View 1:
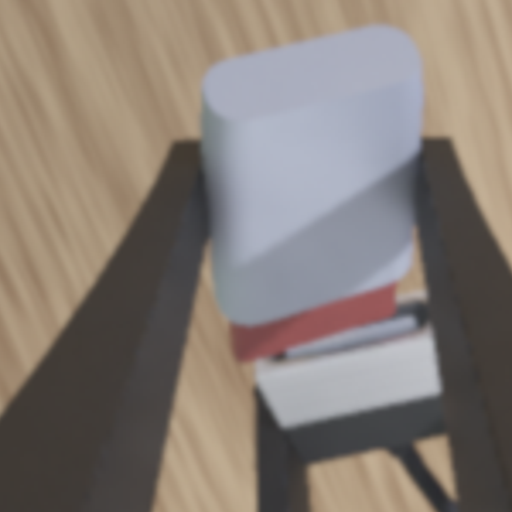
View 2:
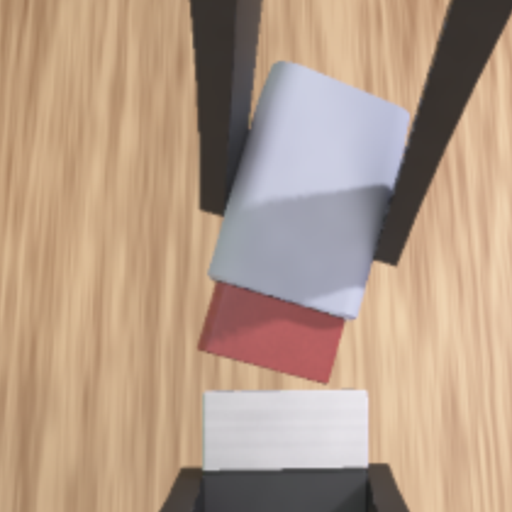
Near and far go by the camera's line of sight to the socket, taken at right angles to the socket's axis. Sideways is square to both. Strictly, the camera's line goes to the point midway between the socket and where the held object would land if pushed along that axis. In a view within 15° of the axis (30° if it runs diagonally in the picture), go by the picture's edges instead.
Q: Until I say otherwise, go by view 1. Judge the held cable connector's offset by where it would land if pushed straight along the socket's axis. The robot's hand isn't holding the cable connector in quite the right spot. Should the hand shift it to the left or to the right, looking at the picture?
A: It should shift it to the right.
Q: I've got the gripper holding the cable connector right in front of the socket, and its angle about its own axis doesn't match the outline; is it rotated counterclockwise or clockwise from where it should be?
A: It's rotated 17.6° counterclockwise from where it should be.
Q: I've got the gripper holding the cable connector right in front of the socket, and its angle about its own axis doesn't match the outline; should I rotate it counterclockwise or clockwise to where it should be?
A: Rotate it 17.6° clockwise.
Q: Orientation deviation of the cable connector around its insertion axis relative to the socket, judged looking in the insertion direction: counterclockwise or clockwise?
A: counterclockwise
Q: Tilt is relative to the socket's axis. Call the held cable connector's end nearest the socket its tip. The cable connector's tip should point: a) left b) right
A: b
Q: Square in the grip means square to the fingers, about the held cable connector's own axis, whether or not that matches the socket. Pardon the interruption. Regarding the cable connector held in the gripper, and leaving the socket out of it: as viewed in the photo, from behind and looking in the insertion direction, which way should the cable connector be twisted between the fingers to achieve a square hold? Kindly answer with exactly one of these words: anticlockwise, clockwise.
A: clockwise
